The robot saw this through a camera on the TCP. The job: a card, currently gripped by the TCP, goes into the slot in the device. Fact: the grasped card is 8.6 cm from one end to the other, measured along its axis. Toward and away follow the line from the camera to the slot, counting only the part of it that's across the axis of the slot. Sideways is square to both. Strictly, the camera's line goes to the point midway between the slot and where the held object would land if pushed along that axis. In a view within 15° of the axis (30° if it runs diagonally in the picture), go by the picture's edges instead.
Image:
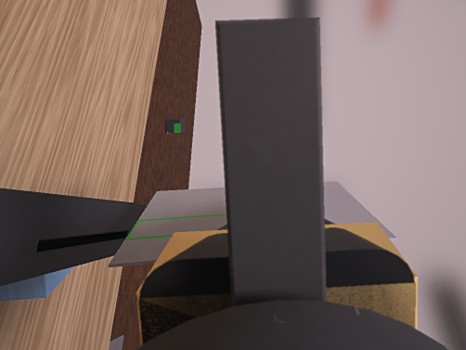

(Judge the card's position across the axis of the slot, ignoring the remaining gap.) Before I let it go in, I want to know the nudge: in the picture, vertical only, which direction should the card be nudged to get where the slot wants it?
Down

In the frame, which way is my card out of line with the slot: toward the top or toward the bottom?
top

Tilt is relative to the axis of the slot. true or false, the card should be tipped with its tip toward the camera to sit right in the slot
false

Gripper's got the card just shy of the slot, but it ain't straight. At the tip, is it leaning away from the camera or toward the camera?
Toward
